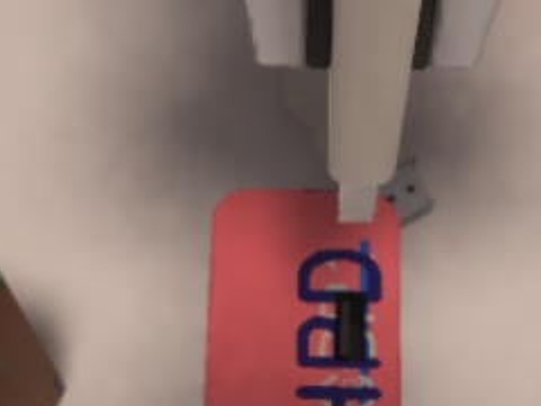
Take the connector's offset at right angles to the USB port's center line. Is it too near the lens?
Yes
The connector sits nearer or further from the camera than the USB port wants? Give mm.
Nearer, 1 mm.
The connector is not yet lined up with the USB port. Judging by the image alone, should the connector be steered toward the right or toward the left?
Toward the right
